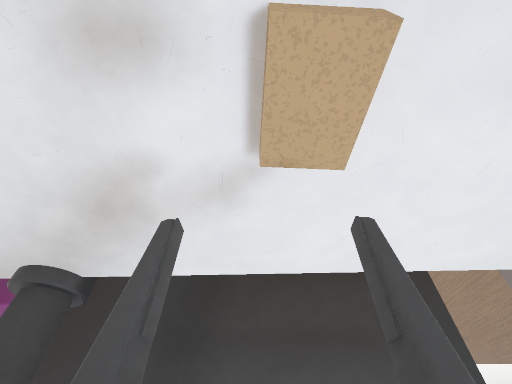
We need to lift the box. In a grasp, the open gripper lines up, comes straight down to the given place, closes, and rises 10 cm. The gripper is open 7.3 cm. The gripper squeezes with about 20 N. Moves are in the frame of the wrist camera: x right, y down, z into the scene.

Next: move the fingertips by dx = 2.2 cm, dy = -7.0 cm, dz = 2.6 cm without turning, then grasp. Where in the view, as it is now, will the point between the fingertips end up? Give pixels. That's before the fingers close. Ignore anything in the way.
(305, 86)

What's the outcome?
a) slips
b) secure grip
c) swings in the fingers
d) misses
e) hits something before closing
b
